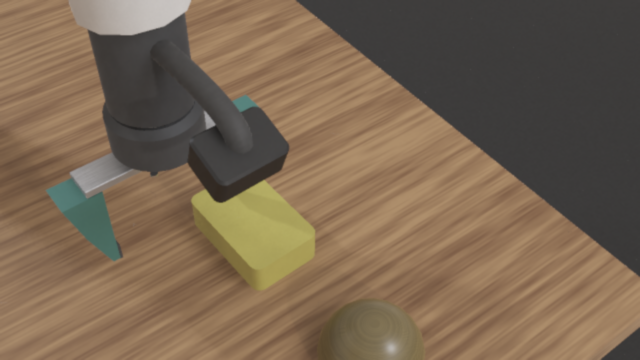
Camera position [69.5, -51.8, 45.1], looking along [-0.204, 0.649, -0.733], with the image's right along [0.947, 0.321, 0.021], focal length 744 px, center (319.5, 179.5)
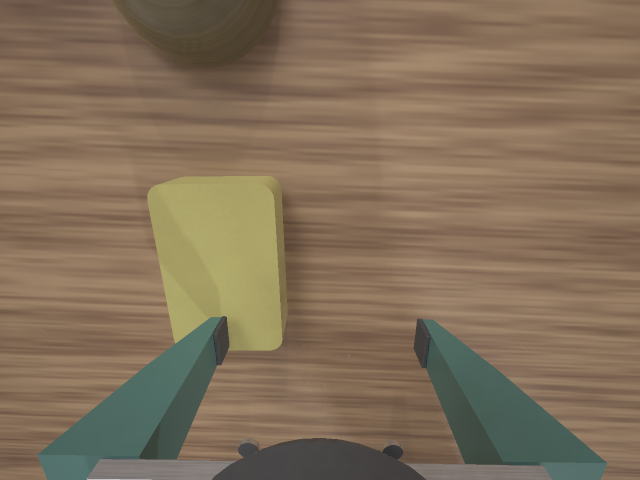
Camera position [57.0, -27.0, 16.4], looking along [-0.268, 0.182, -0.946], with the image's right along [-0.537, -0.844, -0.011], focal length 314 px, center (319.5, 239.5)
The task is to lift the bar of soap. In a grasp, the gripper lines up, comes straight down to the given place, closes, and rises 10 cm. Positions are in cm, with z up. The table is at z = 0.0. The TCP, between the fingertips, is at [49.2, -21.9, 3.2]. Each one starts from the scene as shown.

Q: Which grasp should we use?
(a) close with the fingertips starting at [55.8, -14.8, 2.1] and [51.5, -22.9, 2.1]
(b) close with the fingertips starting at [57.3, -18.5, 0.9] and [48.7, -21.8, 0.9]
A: (a)

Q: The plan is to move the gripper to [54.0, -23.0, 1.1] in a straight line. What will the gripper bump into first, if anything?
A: The bar of soap

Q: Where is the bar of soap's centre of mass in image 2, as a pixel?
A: [227, 264]

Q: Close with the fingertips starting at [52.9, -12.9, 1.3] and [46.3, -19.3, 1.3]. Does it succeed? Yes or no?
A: No

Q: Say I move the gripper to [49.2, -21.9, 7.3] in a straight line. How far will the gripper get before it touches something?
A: All the way

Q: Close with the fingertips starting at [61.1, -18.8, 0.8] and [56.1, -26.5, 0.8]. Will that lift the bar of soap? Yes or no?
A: No
